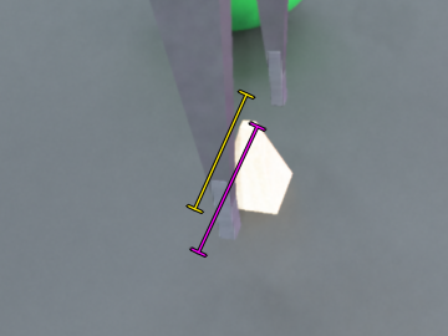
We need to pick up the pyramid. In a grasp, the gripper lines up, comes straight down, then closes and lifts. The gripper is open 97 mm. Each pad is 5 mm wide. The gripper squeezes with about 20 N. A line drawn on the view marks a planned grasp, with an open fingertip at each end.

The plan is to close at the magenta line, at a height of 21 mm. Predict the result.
It's held firmly, and lifts cleanly.
